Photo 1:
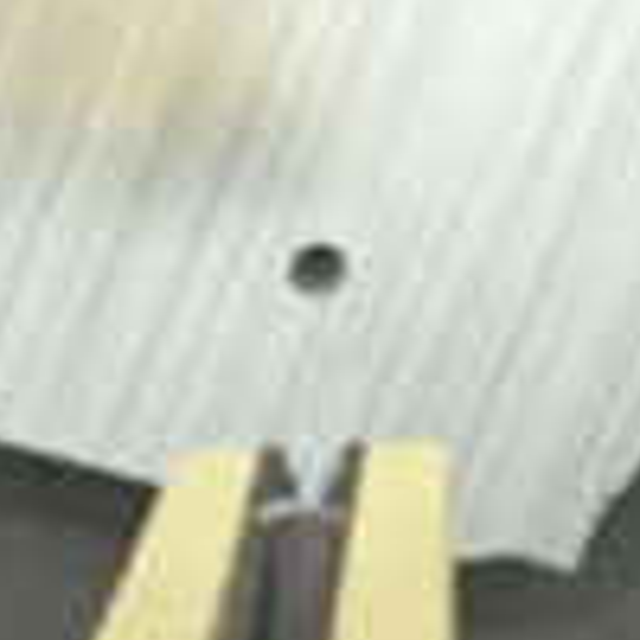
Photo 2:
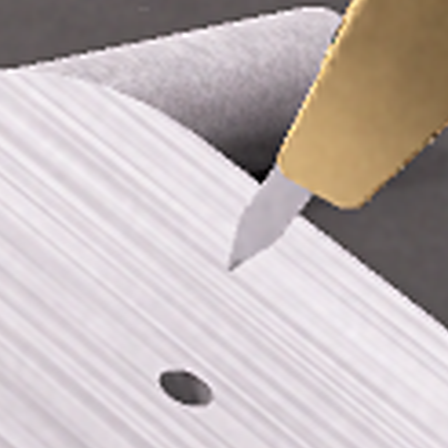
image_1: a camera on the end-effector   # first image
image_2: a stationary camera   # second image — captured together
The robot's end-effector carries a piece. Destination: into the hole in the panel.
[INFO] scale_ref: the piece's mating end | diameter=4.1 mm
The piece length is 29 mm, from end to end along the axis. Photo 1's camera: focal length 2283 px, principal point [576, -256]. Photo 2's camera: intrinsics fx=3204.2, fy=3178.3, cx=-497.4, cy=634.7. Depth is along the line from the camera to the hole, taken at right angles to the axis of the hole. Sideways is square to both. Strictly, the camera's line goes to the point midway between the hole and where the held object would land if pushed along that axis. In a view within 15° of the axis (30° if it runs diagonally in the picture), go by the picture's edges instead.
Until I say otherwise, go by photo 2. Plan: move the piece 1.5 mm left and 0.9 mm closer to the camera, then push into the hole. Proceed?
No. That move goes the wrong way. Tilt the piece's back end 6° left and 12° farther from the camera, pivoting on its tip. Shift the piece 1.5 mm right and 0.9 mm closer to the camera. Then slide it straight in.
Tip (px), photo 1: [344, 321]
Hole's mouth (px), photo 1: [318, 269]
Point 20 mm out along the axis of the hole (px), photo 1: [343, 381]
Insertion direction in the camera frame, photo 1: [-0.20, -0.22, 0.95]
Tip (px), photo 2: [229, 268]
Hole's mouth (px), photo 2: [186, 388]
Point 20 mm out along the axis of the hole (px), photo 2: [275, 219]
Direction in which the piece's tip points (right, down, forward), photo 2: [-0.26, 0.52, 0.82]
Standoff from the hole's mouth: 13.0 mm
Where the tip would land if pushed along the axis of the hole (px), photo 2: [173, 376]
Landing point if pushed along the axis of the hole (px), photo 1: [328, 252]
